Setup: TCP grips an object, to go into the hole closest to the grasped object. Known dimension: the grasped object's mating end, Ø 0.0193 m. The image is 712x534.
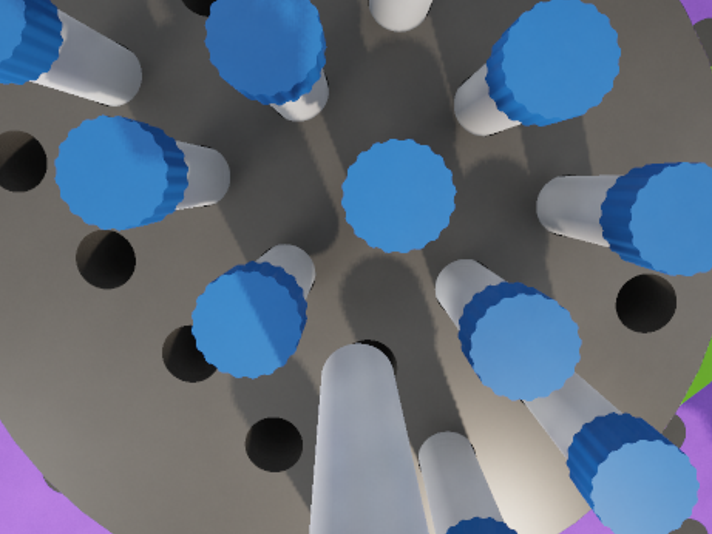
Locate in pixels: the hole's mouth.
(367, 368)

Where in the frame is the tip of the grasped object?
(357, 376)

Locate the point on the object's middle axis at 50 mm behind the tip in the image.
(365, 490)

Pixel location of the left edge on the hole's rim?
(338, 369)

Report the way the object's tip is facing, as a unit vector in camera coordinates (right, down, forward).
[-0.01, -0.21, 0.98]

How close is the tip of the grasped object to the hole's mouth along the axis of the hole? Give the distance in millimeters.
42 mm

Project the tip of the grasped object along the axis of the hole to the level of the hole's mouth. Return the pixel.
(357, 334)

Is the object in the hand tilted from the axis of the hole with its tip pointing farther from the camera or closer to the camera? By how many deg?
closer, 5°

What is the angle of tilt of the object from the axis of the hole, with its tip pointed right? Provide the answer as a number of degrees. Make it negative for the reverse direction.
-1

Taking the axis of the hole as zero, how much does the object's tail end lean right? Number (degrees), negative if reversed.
1

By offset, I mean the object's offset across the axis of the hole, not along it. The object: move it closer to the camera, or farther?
Farther

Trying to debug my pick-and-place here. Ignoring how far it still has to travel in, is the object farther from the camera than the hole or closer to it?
Closer

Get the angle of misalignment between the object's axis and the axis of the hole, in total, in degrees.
5°
